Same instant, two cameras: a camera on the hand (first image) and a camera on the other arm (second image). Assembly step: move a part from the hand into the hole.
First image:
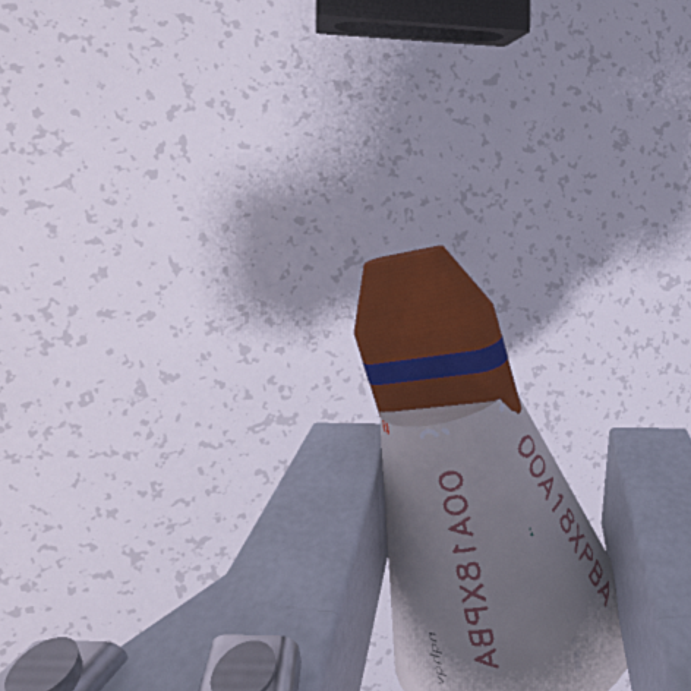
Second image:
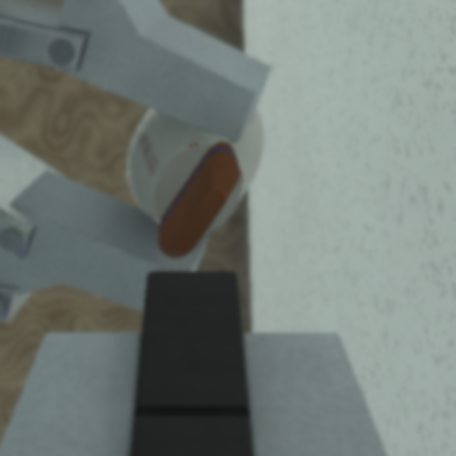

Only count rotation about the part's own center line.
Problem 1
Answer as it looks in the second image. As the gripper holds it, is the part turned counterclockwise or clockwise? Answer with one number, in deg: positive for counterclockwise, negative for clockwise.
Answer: -16
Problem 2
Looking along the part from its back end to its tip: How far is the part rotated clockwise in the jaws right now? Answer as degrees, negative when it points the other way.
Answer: -16
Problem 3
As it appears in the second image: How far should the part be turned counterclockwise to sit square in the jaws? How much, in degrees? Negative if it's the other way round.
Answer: 16
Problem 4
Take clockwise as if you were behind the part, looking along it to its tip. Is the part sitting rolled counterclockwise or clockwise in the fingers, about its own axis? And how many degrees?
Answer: Counterclockwise, 16°
